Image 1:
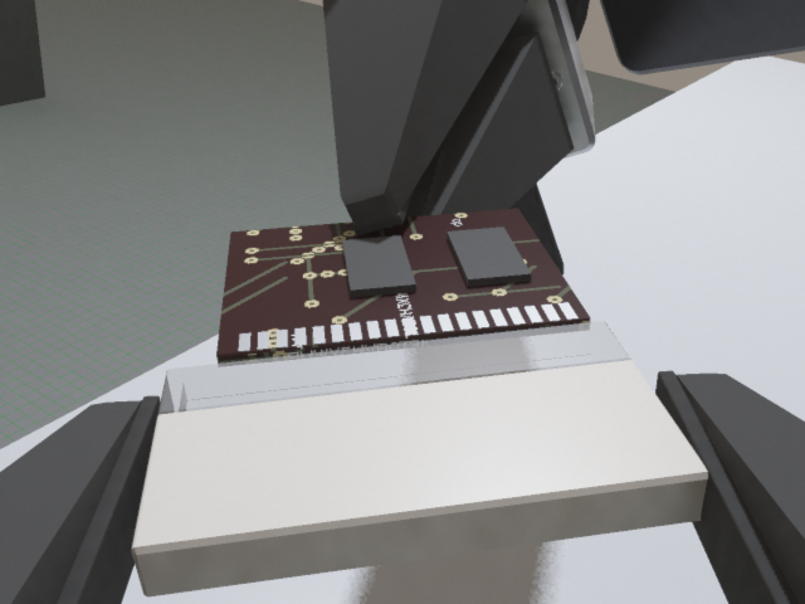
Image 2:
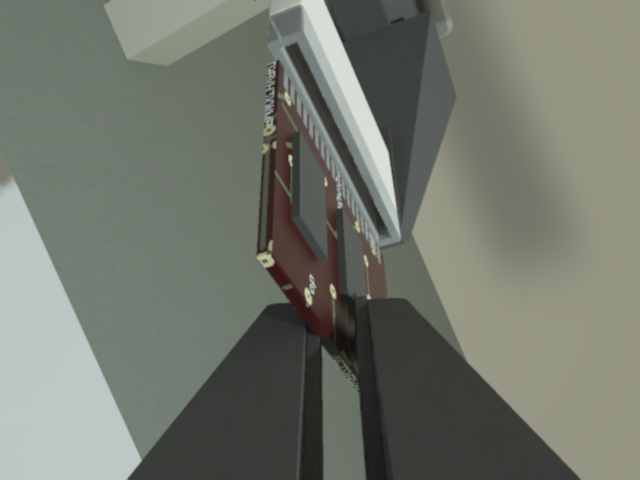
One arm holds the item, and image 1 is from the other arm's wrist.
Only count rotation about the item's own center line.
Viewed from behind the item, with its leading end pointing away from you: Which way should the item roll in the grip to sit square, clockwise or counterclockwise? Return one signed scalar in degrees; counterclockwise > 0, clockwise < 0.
-20
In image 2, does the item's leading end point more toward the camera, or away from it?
Away
